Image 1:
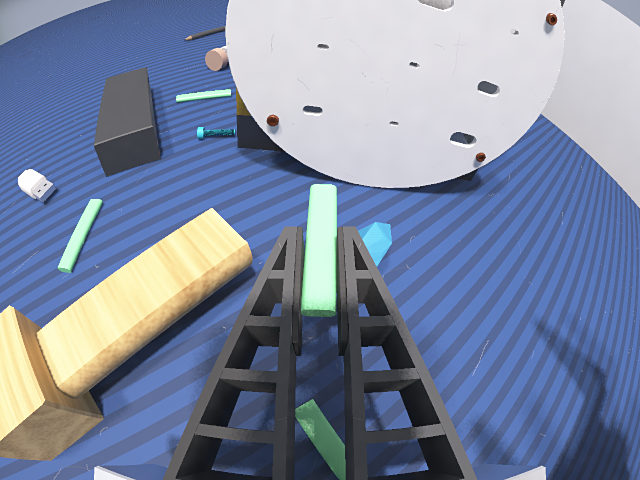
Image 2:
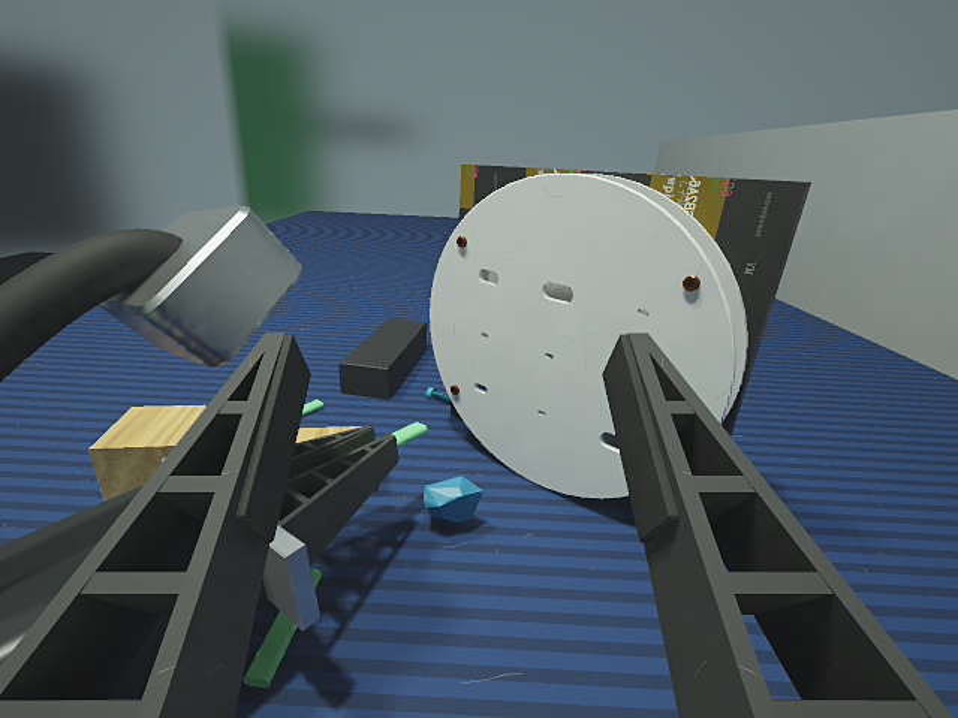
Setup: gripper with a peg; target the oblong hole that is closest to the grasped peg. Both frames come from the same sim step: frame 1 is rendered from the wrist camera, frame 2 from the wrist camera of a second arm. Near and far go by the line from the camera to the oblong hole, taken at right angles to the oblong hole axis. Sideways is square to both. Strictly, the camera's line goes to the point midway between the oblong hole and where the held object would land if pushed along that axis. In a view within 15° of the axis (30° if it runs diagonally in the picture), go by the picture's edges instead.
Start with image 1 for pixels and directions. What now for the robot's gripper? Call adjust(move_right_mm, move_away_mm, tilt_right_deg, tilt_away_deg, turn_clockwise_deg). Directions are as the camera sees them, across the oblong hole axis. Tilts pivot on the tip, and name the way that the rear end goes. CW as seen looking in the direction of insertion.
adjust(-4.8, -0.6, 2, 1, 8)
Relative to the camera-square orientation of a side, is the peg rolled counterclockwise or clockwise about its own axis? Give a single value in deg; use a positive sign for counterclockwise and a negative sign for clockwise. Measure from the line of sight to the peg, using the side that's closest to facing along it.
1
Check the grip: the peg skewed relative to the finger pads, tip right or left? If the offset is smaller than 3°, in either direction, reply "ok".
ok
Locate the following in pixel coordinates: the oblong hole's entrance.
(312, 110)
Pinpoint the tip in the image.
(323, 189)
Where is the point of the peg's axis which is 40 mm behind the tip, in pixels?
(318, 305)
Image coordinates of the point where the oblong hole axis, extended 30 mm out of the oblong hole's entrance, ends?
(310, 149)
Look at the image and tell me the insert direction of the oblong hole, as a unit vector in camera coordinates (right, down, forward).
[0.01, -0.80, 0.60]
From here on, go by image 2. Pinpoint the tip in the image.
(420, 427)
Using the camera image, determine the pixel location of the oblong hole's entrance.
(480, 388)
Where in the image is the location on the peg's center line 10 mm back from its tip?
(404, 435)
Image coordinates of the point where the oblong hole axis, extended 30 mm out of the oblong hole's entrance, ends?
(442, 408)
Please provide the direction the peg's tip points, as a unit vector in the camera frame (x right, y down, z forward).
[0.67, -0.24, 0.70]
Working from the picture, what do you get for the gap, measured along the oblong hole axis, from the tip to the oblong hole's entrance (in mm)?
50 mm
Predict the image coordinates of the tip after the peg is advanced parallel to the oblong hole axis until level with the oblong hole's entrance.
(487, 391)
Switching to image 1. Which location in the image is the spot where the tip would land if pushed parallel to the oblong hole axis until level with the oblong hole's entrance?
(323, 112)
